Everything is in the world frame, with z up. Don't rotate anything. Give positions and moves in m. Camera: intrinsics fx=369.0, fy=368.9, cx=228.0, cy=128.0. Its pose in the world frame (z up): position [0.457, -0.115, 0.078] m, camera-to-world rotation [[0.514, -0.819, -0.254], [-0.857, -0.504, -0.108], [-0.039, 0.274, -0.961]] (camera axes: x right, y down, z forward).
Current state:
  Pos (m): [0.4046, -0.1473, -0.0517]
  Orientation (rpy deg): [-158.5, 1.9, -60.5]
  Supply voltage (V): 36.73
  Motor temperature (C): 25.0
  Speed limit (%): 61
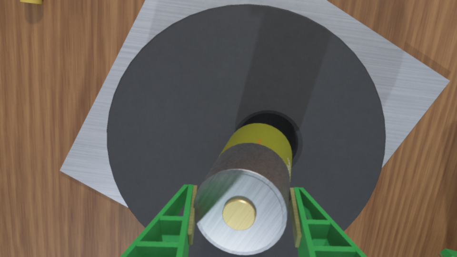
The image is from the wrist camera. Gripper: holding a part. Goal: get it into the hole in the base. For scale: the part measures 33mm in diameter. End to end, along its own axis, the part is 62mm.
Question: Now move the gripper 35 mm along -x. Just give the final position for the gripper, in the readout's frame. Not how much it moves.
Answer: [0.3696, -0.1473, -0.0517]
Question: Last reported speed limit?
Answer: 61%
